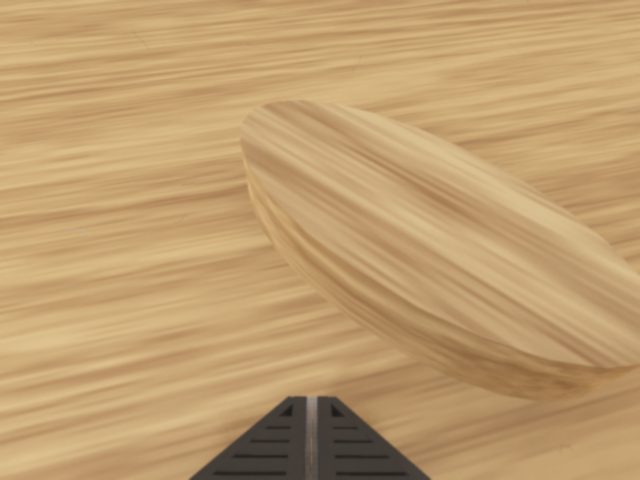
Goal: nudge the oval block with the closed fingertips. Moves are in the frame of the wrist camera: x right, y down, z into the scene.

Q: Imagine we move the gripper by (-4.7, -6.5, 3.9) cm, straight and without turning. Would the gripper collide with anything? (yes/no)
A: no

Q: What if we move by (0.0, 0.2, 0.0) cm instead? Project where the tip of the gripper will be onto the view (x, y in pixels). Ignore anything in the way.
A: (312, 412)
